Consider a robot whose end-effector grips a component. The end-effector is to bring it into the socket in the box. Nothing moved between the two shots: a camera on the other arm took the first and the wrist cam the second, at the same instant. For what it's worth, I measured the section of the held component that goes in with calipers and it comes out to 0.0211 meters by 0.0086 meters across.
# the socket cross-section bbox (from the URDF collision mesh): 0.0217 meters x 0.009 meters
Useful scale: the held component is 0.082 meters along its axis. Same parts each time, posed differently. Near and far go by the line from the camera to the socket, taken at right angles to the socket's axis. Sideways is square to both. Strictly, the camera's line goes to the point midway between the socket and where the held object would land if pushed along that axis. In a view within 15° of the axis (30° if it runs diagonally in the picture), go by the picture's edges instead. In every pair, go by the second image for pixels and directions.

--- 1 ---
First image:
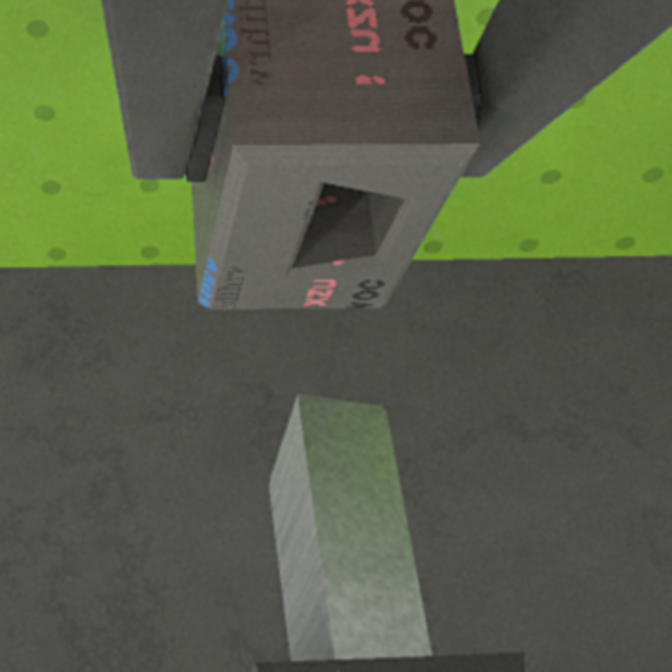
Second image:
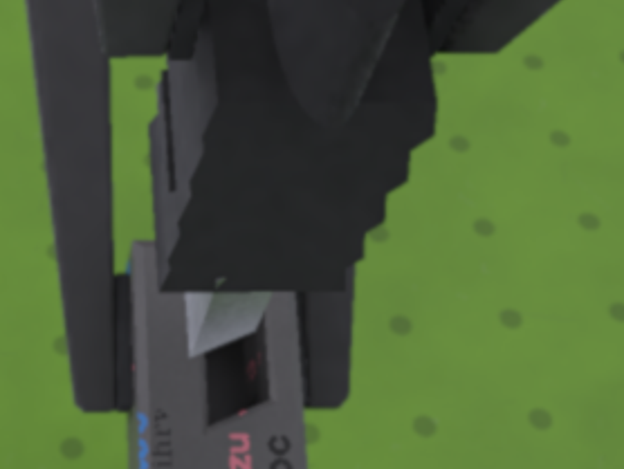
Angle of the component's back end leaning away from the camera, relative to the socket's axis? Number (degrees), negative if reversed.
6.7
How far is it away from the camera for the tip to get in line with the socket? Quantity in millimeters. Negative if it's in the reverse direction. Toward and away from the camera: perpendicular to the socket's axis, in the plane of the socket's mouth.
-0.4
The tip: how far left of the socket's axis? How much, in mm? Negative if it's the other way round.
6.5
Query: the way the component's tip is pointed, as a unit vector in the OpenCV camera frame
[-0.06, 0.47, 0.88]
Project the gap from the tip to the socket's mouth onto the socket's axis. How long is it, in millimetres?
23.2 mm

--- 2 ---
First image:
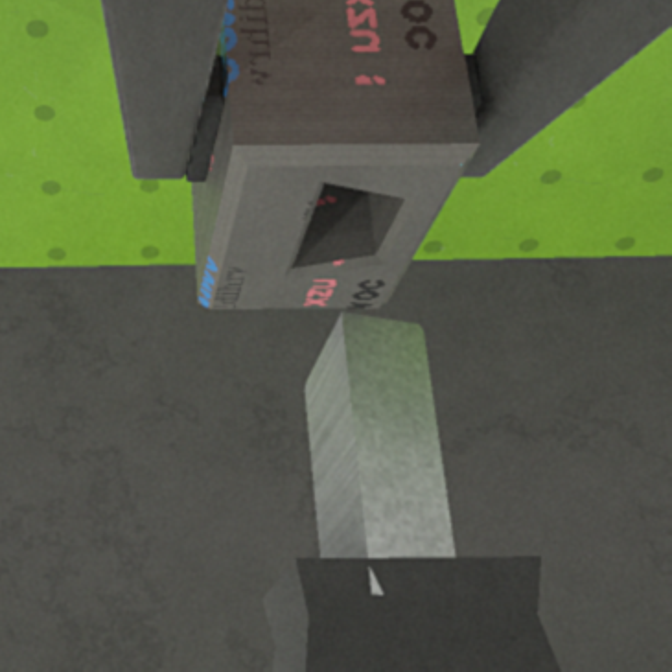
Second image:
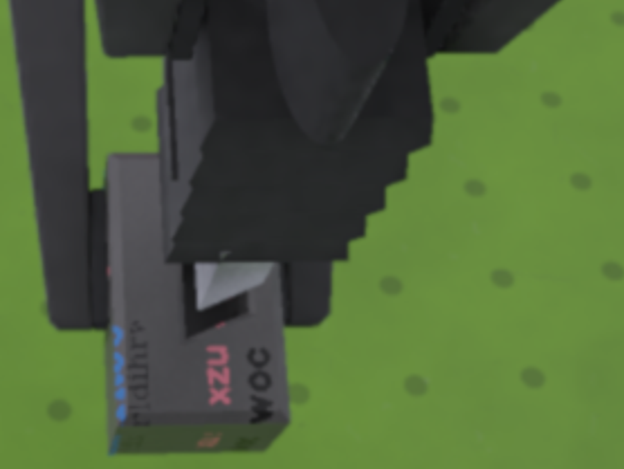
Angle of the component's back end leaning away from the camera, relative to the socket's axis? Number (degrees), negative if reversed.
0.0
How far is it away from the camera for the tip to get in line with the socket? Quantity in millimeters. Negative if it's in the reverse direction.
0.0
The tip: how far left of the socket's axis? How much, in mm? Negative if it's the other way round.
0.0
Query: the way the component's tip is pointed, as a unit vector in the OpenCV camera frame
[-0.03, 0.36, 0.93]
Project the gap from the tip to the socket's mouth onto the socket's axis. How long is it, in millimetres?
12.9 mm

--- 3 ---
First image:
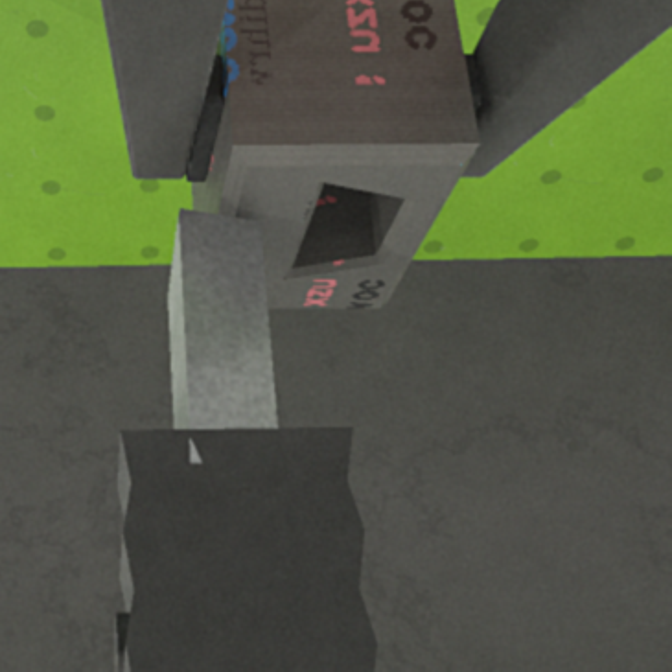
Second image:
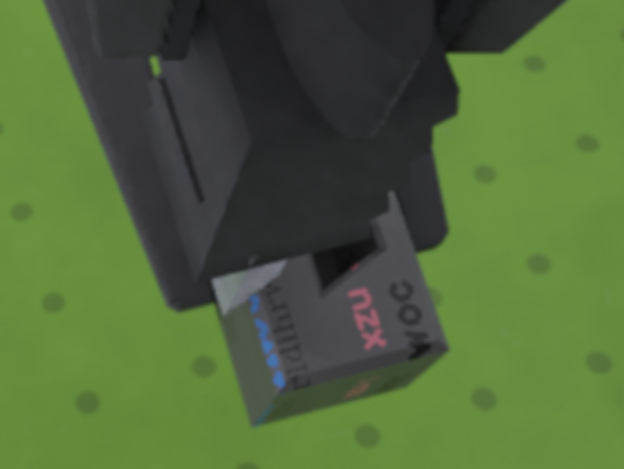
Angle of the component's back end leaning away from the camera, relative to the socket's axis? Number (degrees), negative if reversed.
0.2
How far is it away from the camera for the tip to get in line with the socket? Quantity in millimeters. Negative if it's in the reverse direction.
10.8
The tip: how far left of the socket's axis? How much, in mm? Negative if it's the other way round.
9.9
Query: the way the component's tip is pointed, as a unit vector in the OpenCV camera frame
[-0.03, 0.37, 0.93]
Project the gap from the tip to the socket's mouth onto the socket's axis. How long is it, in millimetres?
1.1 mm

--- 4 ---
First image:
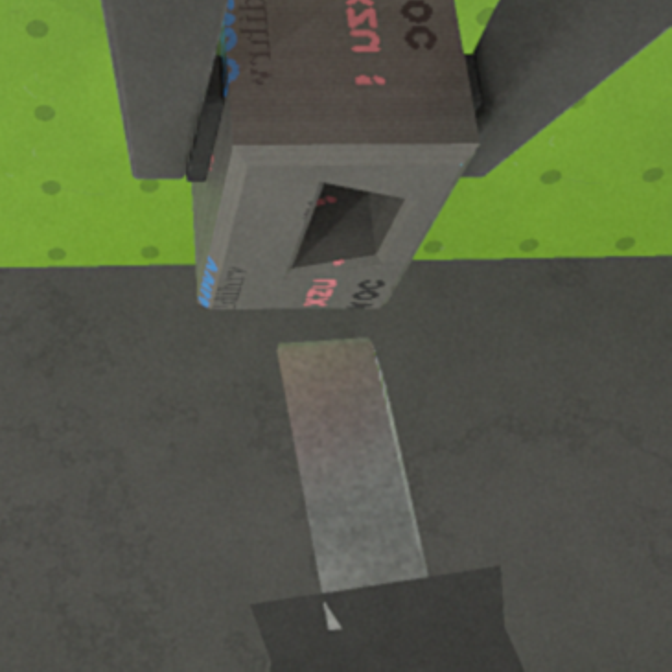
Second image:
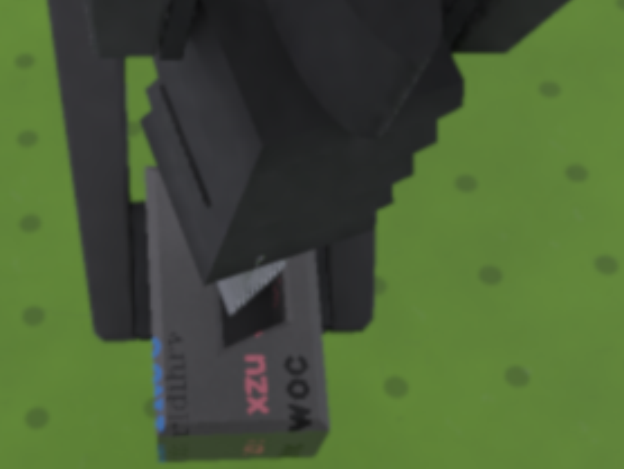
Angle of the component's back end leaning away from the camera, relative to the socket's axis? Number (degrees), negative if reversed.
1.4
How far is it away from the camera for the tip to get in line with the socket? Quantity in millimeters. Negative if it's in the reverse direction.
-0.3
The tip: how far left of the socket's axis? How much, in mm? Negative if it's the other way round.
3.4
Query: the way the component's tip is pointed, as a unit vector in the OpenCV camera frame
[-0.03, 0.36, 0.93]
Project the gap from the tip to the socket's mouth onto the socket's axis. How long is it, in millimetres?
15.2 mm
